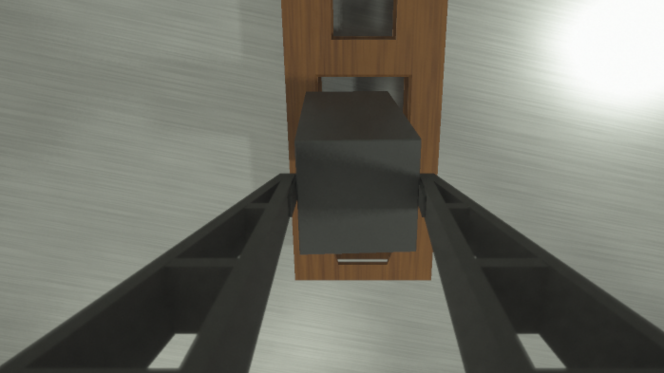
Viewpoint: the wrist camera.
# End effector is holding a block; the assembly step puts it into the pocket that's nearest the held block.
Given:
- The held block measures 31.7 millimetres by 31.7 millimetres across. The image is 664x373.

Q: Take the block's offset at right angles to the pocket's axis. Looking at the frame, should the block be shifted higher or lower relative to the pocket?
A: Higher
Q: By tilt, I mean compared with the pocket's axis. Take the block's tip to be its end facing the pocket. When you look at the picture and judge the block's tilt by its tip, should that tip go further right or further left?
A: The tip should go further right.
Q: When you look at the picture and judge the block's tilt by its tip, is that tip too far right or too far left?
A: The tip is too far left.
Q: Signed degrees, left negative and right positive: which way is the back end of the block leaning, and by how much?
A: +3°
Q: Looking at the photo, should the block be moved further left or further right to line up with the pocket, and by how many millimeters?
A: Further right, 6.5 mm
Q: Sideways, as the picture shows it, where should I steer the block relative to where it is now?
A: Further right
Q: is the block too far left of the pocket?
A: yes
